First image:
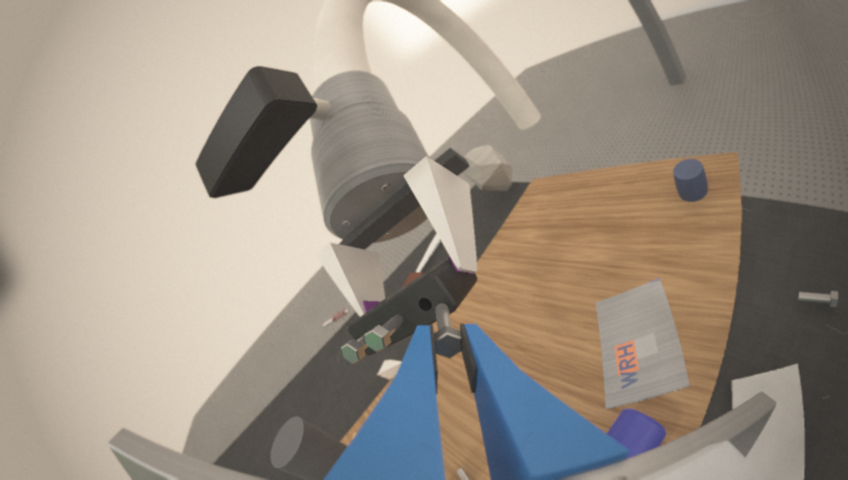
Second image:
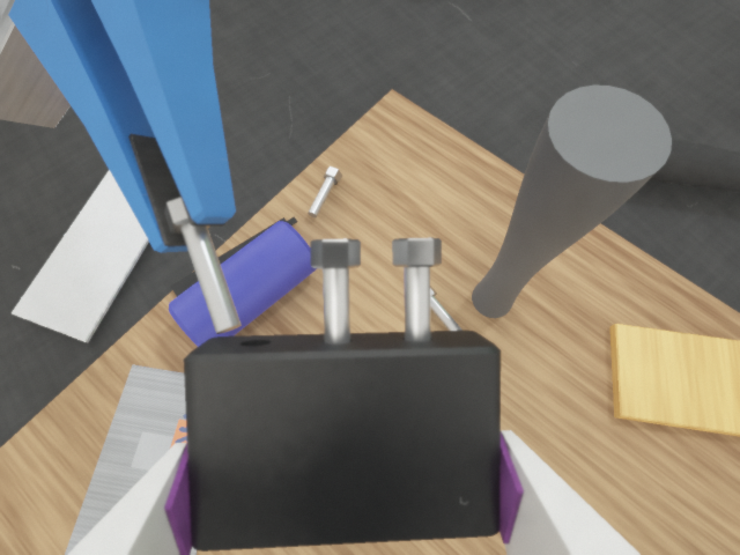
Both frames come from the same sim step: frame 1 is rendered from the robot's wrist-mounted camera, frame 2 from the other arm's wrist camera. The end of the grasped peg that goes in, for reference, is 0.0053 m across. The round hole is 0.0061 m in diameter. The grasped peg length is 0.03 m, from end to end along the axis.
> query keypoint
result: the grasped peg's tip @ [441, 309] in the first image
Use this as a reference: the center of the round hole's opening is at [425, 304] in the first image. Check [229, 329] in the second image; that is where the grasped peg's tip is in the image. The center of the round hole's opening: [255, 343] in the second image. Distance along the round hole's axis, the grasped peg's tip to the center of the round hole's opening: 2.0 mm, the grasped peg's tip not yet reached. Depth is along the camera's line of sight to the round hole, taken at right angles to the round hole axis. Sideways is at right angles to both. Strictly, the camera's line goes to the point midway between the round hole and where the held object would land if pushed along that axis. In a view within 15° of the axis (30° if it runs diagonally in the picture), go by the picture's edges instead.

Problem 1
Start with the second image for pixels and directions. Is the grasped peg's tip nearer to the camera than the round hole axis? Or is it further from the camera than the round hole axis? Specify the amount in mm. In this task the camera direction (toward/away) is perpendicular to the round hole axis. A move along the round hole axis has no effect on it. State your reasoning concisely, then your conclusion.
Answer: The second image: tip at [229, 329], round hole at [255, 343]
The first image: tip at [441, 309], round hole at [425, 304]
Let g be the gap along the axis, d the offset away from the second image's camera, and s the offset to the right in the second image
s ≈ -5.2 mm
In the second image it looks 3.2 mm out along the axis: 0.98 g + 0.2 d + 0.01 s = 3.2
In the first image it looks 6.2 mm across the axis (right is positive): 1.0 d + 0.01 s = 6.2
Solving: g = 2.0 mm, d = 6.3 mm
Answer: Further, 6.3 mm
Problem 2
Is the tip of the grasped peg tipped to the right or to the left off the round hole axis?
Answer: Right
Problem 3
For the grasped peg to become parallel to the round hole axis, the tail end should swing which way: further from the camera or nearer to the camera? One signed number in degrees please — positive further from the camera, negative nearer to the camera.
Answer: -18
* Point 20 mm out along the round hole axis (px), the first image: [404, 325]
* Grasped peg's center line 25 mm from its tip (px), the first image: [447, 339]
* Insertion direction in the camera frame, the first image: [0.39, -0.20, 0.90]
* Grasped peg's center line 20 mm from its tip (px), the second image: [199, 243]
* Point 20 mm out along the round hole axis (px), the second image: [252, 244]
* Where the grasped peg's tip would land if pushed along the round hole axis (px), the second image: [229, 338]
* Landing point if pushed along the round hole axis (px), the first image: [443, 307]
